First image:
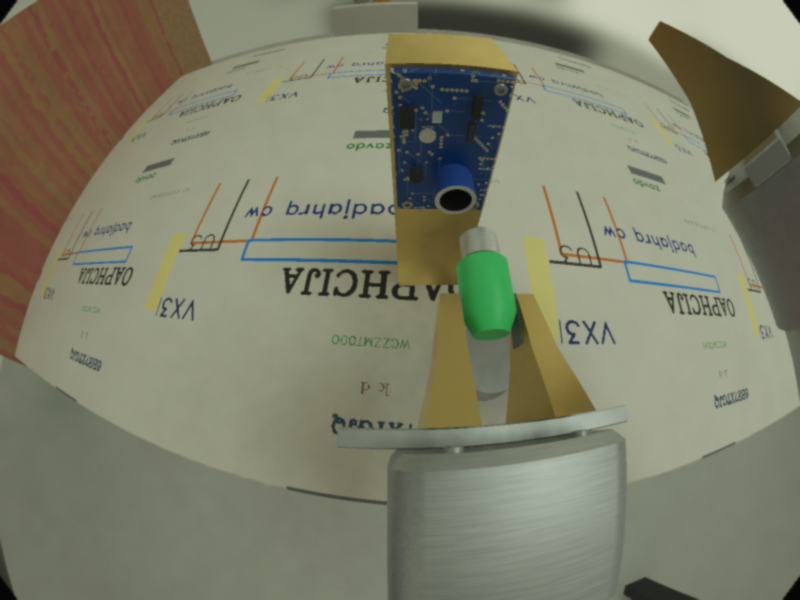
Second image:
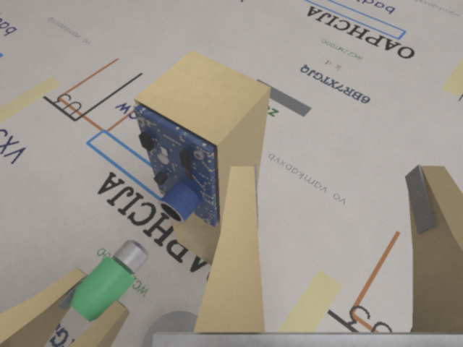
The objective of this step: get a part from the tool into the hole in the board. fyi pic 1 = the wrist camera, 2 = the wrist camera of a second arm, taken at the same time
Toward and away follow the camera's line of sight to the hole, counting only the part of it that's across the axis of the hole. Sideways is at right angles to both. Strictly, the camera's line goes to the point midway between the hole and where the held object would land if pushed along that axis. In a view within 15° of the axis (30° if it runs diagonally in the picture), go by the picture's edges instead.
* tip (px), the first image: (477, 234)
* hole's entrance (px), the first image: (455, 200)
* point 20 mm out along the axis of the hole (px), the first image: (460, 235)
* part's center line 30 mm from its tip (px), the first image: (487, 307)
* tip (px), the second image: (140, 246)
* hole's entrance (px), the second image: (170, 212)
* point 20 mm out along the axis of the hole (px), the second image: (147, 239)
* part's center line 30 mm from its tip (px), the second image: (96, 295)
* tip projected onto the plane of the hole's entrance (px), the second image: (174, 207)
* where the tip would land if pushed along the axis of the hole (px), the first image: (468, 185)
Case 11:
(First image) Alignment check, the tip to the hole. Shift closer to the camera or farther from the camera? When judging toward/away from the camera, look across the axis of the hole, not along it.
farther
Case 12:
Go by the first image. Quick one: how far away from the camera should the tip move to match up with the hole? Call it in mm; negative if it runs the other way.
8.8
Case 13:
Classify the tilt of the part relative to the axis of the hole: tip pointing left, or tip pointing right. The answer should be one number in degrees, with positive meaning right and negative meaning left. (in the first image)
0
